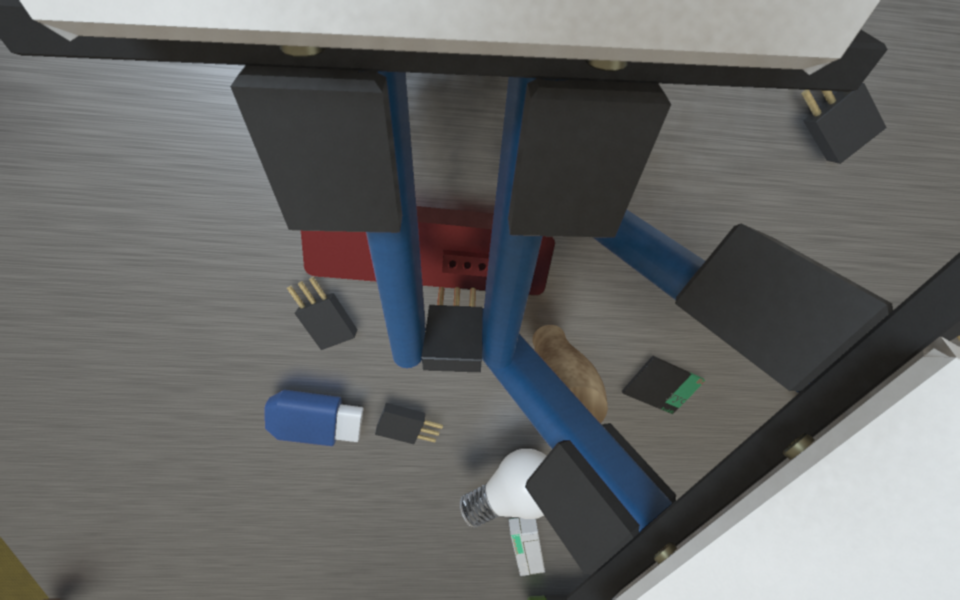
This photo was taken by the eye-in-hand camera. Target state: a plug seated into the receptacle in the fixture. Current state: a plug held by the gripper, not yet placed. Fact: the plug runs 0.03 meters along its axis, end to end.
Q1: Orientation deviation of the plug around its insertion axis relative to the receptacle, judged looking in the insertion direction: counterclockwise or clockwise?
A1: counterclockwise
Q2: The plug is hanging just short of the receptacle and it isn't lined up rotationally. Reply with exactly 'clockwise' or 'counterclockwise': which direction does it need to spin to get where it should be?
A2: clockwise
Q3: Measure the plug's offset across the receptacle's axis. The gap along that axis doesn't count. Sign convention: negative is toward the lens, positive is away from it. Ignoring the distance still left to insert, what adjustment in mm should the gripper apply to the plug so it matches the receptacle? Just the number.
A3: -4.2
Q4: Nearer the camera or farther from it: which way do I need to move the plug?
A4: Nearer the camera.
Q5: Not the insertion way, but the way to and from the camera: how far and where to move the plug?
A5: 4.2 mm closer to the camera
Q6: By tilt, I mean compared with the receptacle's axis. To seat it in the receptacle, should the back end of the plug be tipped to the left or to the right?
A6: right
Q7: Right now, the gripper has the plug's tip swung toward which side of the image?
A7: Right
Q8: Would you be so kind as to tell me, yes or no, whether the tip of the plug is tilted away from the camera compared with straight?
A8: No
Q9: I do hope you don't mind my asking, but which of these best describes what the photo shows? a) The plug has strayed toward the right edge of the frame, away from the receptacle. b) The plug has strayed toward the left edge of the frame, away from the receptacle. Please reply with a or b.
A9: b
